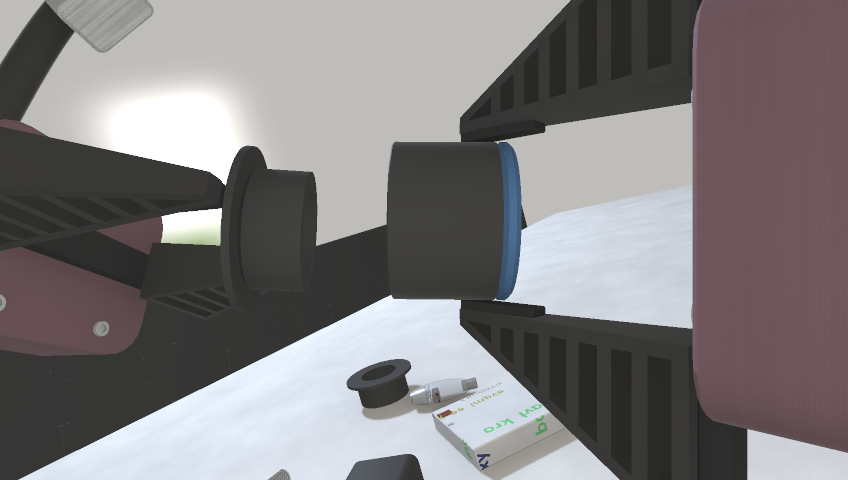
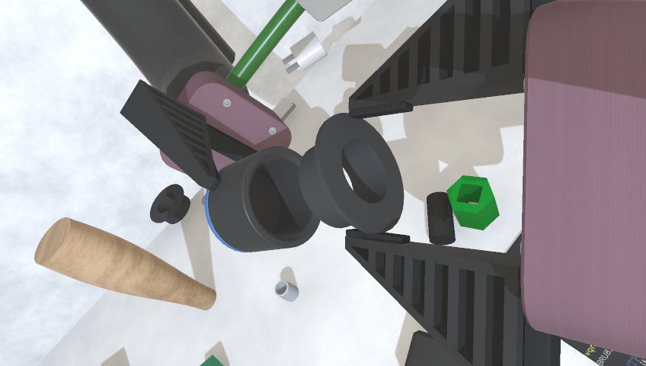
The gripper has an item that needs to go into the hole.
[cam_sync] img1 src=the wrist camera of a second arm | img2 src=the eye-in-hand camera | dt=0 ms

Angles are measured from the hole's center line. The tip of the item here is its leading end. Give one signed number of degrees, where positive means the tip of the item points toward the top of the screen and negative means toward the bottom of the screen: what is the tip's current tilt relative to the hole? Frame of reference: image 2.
-8
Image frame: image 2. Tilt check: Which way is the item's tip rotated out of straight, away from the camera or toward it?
The tip is rotated 2° toward the camera.
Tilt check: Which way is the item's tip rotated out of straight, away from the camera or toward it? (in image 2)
The tip is rotated 2° toward the camera.
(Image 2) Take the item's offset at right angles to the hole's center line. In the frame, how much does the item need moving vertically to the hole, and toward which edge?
1 mm, toward the top edge
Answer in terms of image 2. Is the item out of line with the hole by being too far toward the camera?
No
